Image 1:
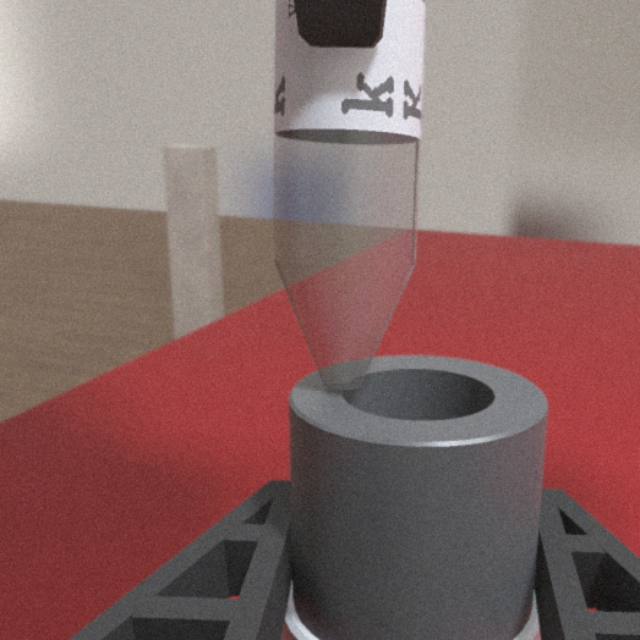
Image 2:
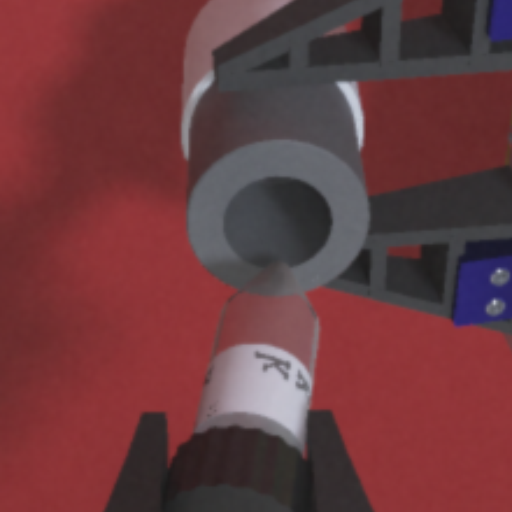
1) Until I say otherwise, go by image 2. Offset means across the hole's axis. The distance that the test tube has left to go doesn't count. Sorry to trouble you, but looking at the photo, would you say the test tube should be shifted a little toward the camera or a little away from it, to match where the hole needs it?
toward
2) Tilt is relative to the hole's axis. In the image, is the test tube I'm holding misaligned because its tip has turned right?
Yes
